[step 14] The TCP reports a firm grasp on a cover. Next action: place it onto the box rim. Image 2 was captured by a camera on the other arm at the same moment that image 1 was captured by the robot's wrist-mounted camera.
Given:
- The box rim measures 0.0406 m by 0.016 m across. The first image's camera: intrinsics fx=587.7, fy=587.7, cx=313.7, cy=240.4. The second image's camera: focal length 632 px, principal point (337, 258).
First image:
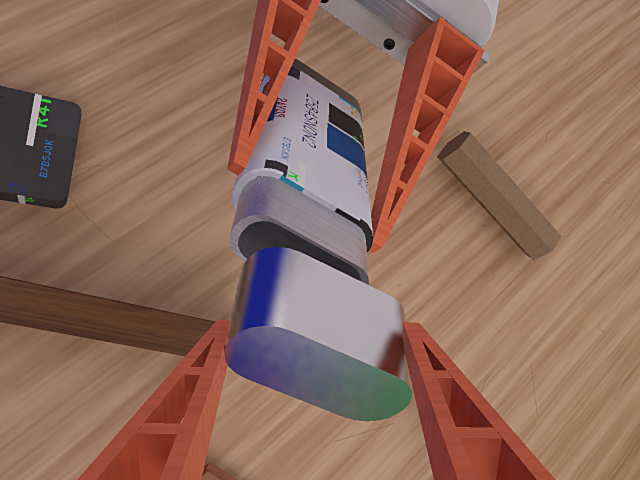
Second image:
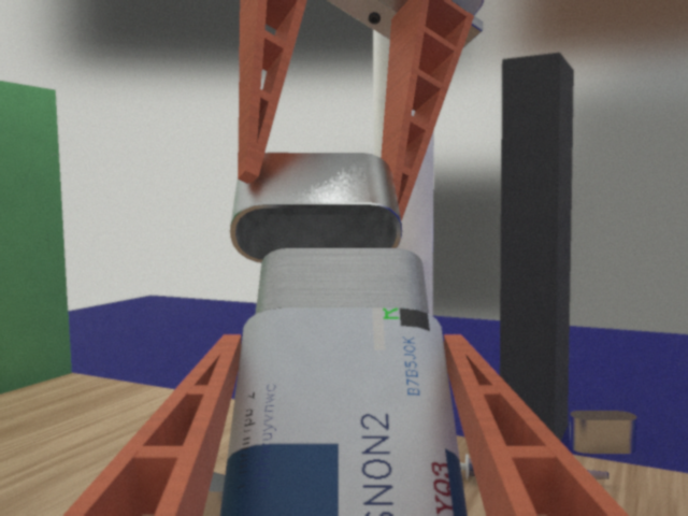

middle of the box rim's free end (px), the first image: (300, 263)
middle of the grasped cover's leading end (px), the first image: (324, 297)
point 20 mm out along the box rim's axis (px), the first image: (296, 314)
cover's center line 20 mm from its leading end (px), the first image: (321, 362)
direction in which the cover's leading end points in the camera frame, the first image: [0.05, -0.66, 0.75]
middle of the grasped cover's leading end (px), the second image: (316, 235)
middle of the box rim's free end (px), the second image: (341, 270)
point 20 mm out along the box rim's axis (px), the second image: (341, 216)
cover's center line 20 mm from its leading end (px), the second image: (315, 191)
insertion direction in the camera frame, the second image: [0.00, 0.72, -0.69]
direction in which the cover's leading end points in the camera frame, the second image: [0.04, 0.65, -0.76]
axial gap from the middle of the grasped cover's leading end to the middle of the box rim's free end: 11.0 mm
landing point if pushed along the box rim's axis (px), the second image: (315, 266)
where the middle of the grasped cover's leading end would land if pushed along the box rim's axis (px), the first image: (324, 270)
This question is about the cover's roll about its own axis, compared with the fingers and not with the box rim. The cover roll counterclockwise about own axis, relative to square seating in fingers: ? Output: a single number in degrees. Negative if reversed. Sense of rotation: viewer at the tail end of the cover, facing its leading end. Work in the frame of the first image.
-31
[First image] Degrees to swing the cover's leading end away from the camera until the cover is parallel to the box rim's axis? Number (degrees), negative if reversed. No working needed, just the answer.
6
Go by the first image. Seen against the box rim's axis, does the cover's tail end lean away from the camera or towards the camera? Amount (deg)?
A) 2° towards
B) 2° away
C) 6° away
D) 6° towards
C
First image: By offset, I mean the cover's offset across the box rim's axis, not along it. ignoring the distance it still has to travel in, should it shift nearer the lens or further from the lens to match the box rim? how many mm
nearer the lens, 2.0 mm
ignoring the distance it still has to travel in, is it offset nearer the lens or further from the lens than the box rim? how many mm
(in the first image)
further from the lens, 2.0 mm
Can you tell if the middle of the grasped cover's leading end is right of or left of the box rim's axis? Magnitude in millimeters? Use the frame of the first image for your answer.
right, 6.5 mm
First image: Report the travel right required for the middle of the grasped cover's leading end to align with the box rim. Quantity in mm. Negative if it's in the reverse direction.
-6.5
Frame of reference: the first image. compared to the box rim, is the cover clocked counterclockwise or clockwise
counterclockwise
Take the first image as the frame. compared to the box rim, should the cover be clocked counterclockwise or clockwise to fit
clockwise
